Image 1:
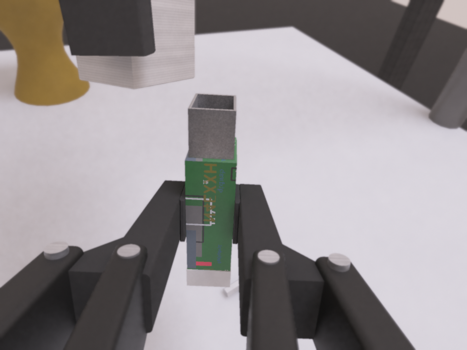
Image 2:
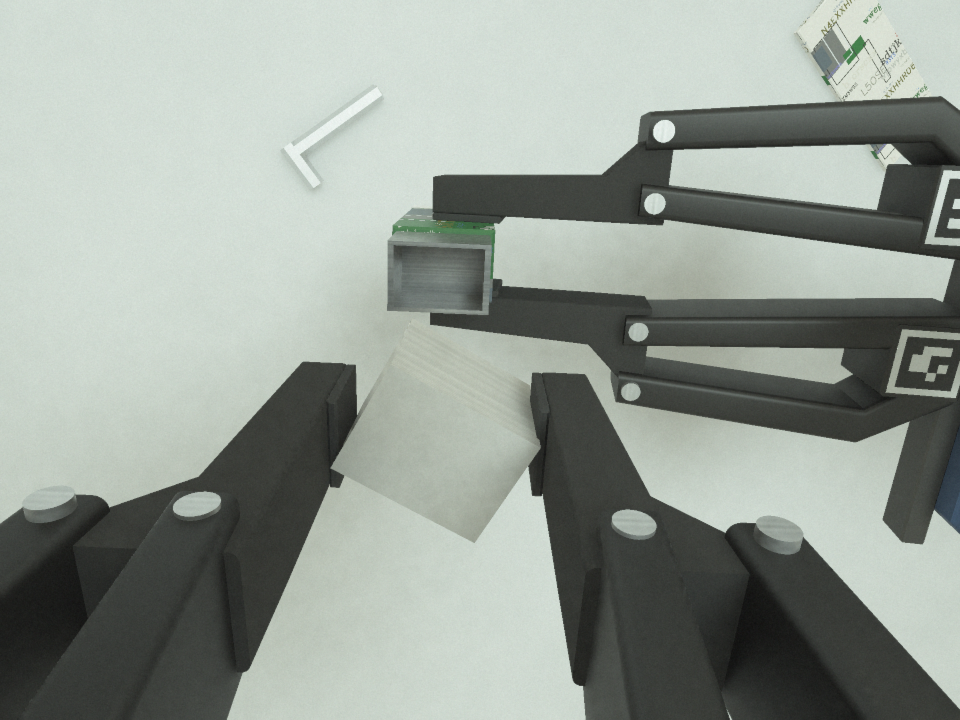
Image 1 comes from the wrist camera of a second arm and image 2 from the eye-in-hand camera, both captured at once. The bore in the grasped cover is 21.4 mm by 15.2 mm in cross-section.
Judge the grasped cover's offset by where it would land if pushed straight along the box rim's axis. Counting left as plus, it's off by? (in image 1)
22 mm
